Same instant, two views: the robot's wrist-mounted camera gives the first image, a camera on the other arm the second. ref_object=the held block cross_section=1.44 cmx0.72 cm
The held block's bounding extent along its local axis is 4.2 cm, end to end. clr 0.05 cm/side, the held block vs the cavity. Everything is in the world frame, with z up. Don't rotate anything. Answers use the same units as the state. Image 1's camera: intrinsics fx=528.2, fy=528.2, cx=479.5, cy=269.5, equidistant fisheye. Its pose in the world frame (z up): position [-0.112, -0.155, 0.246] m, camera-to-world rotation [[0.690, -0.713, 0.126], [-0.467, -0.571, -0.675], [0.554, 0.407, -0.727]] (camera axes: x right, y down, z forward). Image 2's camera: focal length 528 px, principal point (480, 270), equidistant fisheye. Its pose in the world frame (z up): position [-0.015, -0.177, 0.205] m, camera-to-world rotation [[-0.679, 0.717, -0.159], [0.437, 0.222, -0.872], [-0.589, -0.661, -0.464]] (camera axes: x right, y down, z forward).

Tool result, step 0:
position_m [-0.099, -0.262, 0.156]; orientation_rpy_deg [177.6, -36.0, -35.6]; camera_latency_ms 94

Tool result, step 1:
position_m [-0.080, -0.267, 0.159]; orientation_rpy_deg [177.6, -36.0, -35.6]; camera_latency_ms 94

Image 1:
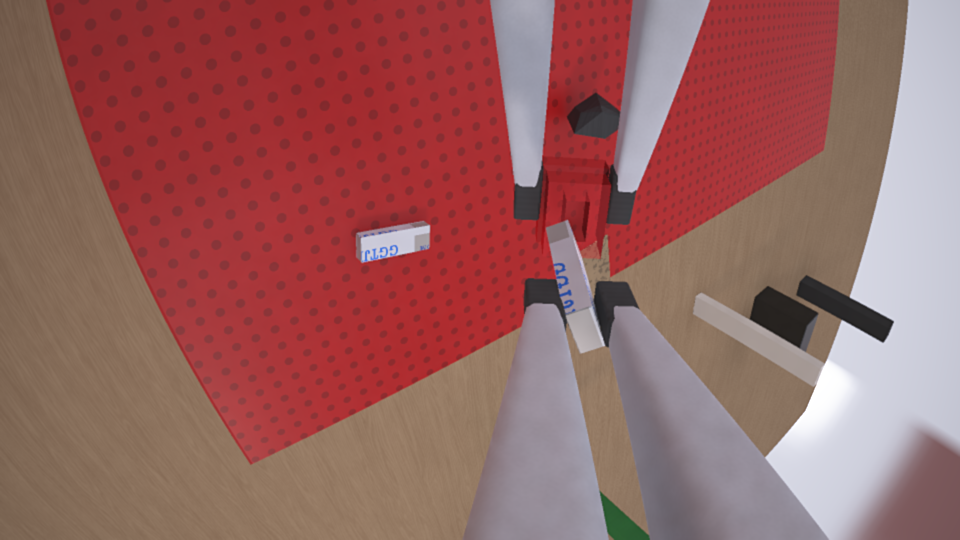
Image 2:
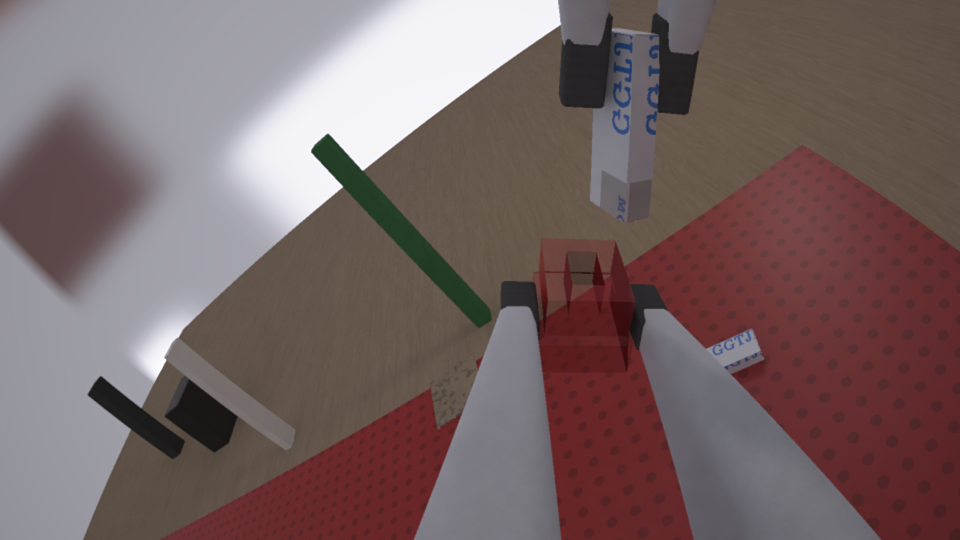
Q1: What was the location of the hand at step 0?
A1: [-0.099, -0.262, 0.156]
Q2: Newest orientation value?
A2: [177.6, -36.0, -35.6]
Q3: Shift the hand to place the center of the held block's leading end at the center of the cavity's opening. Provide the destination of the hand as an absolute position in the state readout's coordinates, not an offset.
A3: [-0.068, -0.276, 0.148]
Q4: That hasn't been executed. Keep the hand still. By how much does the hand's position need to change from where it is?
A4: [0.000, 0.000, 0.000]
